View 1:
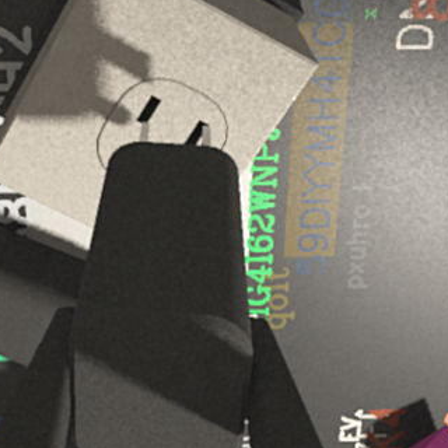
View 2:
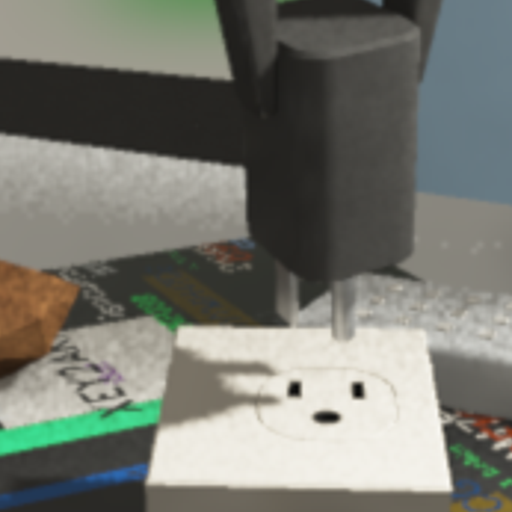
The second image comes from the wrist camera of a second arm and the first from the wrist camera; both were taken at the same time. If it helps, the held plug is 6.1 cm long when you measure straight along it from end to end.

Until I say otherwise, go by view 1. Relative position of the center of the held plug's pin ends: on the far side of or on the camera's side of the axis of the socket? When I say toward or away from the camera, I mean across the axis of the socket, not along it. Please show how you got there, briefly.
View 1: tip at (174, 157), socket at (161, 139)
View 2: tip at (328, 323), socket at (326, 402)
Let g be the gap along the axis, d the offset away from view 1's camera, and s the offset to the right in view 1
s ≈ 2.7 mm
In view 1 it looks 3.7 mm out along the axis: 0.47 g + 0.88 d - 0.01 s = 3.7
In view 2 it looks 15.5 mm out along the axis: 0.87 g - 0.41 d + 0.27 s = 15.5
Solving: g = 15.2 mm, d = -3.9 mm
Answer: Camera's side
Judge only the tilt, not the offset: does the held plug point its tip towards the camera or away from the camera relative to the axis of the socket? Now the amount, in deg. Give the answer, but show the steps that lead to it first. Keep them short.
If it were straight, the held plug would be seen about 30° from end-on
It's seen about 33° from end-on
Its rear end leans 33 - 30 = 3° away from the camera, so its tip points towards the camera
Answer: 3° towards
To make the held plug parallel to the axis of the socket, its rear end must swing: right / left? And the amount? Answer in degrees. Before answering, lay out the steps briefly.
Tip at (174, 157)
50 mm back along its center line: (161, 340)
If it were straight, that would be at (184, 326)
The difference has a component of 23.4 px left
At about 6.73 px/mm, that's 23.4 / 6.73 = 3.5 mm
Its rear end leans asin(3.5 / 50) = 4° that way, so its tip points right
Answer: 4° right
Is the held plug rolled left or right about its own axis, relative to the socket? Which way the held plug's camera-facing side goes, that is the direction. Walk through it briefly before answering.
Across its tip, its midline runs from (141, 155) to (207, 159)
Matched to the socket, that would run from (145, 141) to (203, 172)
So it's rolled about 28° left
Answer: Left
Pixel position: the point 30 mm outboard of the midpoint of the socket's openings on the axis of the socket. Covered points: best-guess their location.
(163, 213)
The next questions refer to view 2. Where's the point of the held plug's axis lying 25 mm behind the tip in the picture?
(327, 207)
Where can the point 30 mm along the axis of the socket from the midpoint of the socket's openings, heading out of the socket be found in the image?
(330, 263)
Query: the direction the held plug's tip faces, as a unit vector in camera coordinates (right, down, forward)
[0.08, 0.84, 0.53]
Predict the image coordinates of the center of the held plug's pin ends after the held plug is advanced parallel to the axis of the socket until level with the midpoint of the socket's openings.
(327, 391)
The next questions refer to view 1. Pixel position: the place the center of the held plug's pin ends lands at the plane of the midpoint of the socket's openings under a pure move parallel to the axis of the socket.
(172, 124)
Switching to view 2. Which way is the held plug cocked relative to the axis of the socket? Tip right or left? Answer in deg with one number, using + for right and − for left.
+2
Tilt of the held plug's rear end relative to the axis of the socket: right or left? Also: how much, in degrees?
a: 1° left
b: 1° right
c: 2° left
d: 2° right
c
